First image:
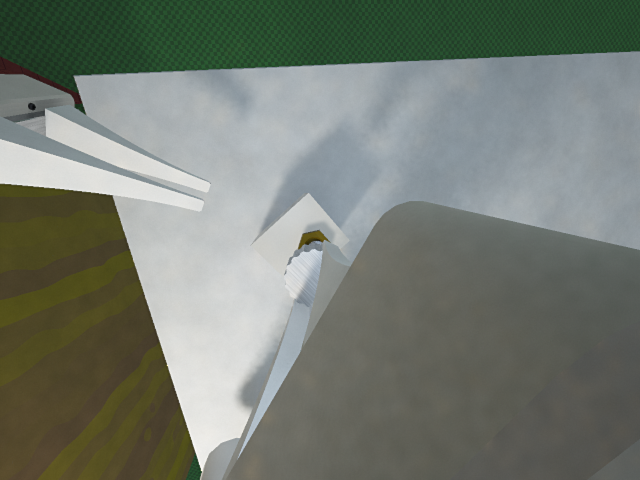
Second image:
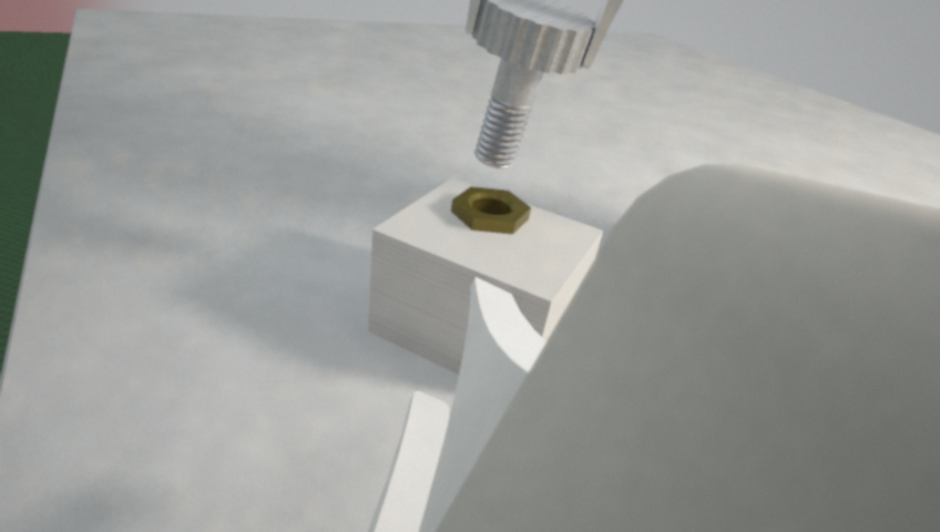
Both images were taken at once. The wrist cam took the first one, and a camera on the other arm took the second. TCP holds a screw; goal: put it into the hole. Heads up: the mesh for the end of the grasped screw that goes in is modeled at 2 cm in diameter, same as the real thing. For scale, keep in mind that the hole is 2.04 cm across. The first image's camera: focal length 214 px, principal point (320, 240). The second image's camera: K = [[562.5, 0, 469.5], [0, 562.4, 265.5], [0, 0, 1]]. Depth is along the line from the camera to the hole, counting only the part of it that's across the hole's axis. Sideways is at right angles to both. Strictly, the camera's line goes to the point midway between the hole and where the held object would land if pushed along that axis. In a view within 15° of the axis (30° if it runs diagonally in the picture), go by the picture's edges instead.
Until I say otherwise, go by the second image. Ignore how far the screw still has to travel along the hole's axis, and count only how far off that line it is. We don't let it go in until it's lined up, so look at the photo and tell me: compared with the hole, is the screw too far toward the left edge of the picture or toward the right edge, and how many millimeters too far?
Toward the left edge, 2.9 mm
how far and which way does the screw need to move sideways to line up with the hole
2.9 mm right
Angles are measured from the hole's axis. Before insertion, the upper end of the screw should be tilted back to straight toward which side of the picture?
Left
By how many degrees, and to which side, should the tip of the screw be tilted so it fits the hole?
7° to the right
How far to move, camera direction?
2.5 mm away from the camera.
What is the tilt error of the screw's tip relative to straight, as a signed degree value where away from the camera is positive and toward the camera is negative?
+5°
